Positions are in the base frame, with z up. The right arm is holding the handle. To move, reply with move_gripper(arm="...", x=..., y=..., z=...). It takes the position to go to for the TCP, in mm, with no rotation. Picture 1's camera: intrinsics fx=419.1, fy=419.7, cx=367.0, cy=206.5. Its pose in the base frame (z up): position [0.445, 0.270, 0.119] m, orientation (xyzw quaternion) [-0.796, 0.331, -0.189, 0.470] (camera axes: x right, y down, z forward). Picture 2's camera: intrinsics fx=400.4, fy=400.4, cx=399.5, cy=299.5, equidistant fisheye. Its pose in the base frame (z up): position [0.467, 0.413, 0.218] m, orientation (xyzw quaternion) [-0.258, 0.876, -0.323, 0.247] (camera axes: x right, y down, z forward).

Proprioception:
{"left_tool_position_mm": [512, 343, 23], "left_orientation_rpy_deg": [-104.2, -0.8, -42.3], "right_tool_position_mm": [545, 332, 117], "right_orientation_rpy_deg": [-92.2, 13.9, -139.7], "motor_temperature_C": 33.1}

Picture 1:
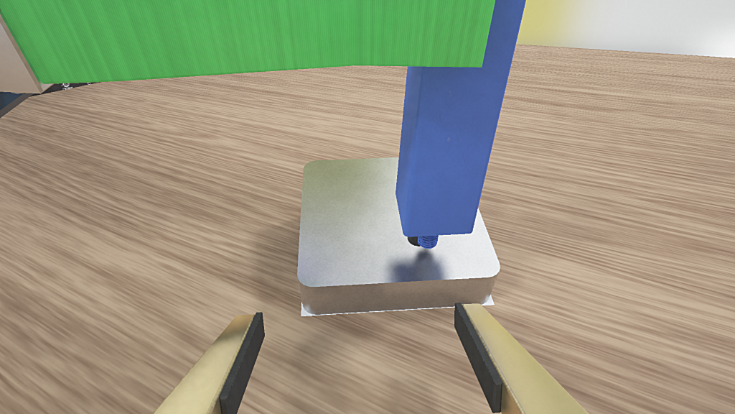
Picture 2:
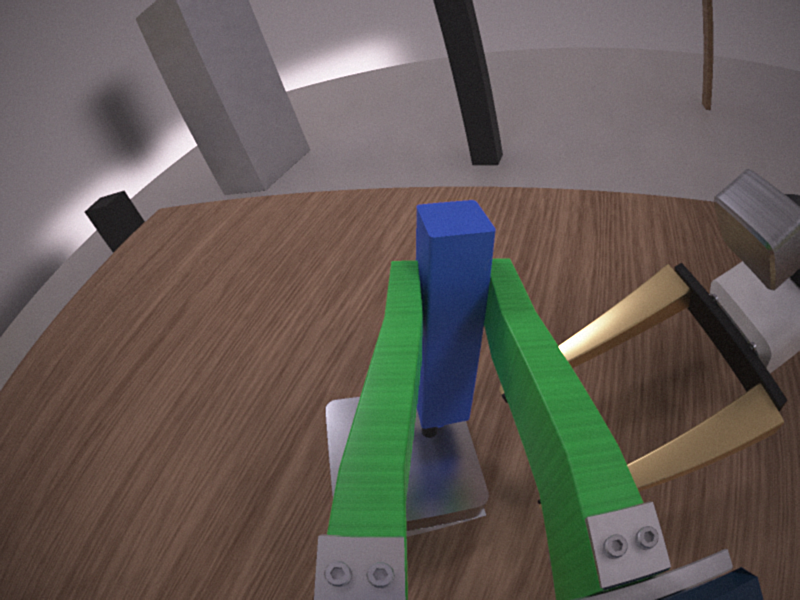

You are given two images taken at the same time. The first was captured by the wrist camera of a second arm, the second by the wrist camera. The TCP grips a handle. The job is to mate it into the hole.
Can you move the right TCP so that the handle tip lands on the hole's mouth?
move_gripper(arm="right", x=547, y=339, z=114)
